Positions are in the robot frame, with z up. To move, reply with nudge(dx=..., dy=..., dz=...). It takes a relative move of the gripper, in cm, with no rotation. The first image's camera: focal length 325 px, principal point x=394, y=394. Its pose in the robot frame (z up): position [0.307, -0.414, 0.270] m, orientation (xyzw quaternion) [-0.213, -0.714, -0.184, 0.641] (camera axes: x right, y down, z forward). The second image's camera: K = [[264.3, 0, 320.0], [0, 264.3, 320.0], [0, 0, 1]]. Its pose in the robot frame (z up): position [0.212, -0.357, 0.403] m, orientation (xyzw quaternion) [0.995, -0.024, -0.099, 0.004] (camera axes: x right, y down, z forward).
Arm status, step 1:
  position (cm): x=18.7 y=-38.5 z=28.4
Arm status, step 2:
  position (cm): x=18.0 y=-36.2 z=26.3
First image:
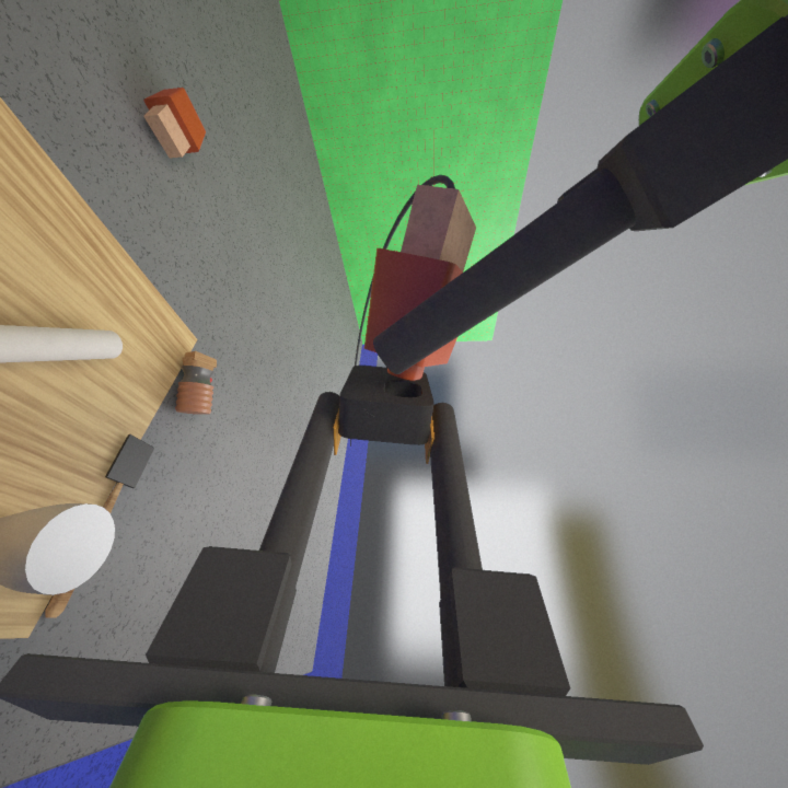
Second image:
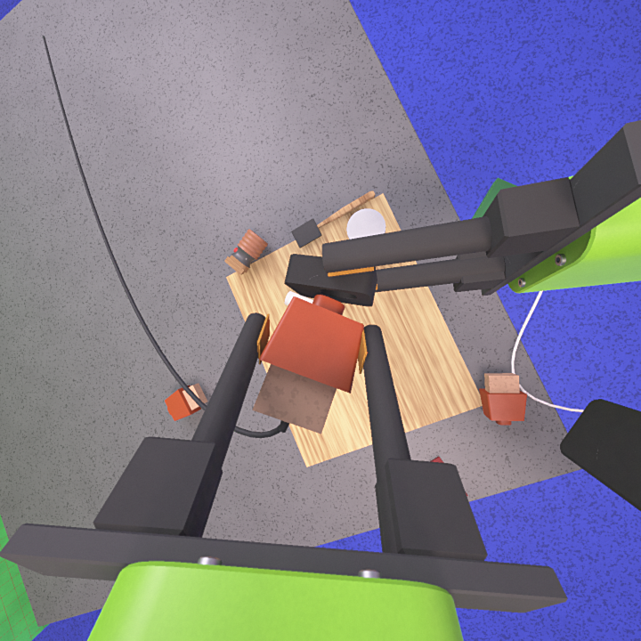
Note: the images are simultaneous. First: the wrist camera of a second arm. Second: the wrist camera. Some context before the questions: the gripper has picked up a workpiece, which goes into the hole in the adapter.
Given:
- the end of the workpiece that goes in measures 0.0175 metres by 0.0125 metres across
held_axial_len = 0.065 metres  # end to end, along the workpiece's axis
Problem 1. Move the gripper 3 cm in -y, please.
nudge(dx=0.0, dy=-3.0, dz=0.0)
